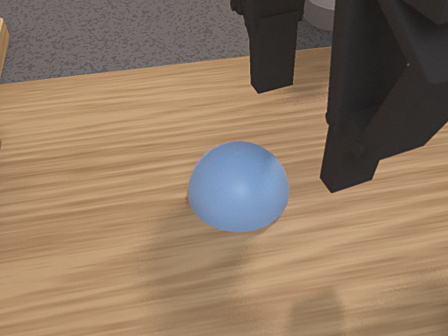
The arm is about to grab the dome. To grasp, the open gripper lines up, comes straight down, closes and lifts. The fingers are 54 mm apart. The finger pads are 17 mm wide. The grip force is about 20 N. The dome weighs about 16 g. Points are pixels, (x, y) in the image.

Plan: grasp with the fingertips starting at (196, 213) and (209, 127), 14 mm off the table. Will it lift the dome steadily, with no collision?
No.
